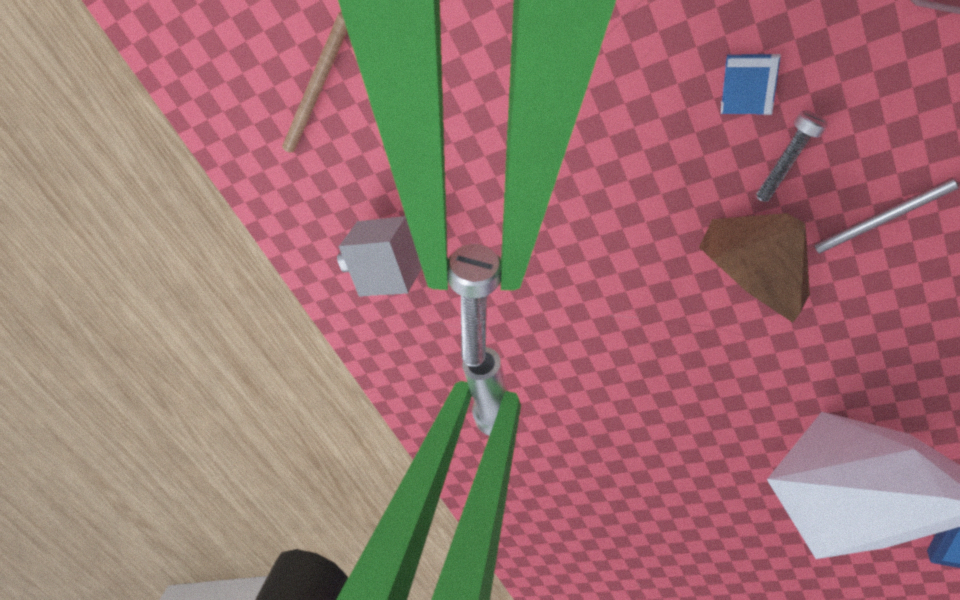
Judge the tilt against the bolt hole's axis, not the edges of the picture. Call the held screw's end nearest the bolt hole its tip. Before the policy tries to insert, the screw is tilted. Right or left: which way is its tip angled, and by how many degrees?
Left, 9 degrees
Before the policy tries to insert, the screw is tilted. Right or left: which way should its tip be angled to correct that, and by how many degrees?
Right, 9 degrees
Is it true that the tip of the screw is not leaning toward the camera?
Yes
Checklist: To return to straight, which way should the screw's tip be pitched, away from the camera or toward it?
The tip should be pitched 3° toward the camera.
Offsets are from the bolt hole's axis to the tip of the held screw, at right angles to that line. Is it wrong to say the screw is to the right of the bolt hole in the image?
Yes
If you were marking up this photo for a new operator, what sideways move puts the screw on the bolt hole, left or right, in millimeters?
Right, 1.4 mm
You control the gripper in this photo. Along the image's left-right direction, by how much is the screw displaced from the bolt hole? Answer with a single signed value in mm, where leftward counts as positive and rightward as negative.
+1.4 mm
